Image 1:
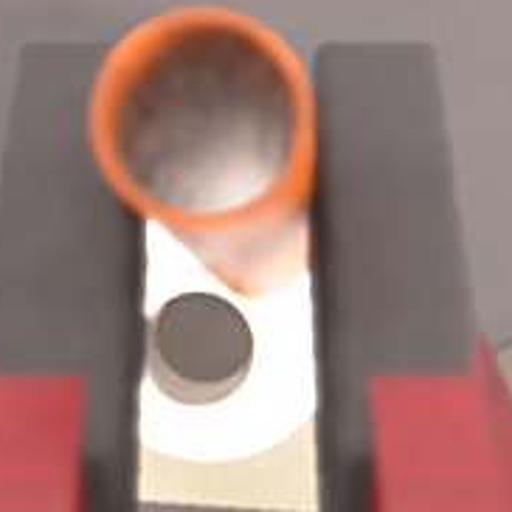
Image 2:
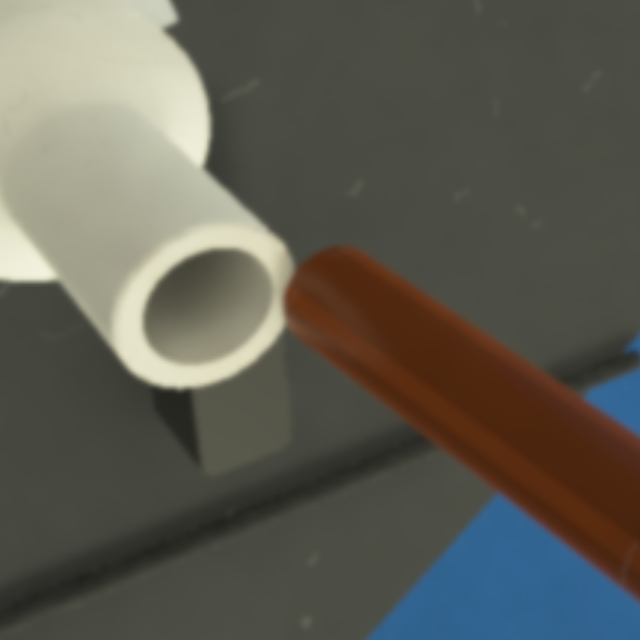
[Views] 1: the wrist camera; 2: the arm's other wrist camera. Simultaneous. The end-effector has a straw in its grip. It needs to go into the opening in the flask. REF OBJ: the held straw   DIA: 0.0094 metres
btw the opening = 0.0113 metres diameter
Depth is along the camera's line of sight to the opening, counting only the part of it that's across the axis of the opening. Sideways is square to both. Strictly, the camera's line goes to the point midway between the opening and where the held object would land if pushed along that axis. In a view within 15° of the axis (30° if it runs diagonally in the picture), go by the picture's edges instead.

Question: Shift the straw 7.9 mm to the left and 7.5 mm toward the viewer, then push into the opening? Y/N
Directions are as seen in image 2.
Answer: No. Swing the straw's rear end 4° to the left, pivoting on its tip. Then make that move, and slide it straight in.

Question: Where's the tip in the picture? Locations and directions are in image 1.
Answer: [259, 252]

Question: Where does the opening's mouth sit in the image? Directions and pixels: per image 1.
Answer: [197, 349]

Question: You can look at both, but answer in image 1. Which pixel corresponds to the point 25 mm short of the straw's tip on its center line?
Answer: [251, 234]

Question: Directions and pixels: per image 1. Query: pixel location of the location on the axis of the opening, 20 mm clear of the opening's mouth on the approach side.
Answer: [189, 364]

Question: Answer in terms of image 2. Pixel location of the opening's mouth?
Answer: [209, 306]

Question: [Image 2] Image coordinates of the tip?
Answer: [331, 293]

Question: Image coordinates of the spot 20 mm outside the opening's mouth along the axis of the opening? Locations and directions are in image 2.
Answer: [308, 413]

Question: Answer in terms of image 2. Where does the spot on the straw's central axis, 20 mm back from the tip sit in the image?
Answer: [448, 378]

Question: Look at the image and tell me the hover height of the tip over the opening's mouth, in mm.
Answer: 0.5

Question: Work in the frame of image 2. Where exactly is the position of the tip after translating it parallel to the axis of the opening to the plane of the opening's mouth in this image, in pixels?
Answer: [328, 291]

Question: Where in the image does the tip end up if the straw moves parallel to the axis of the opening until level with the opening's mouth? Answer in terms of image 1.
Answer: [259, 252]
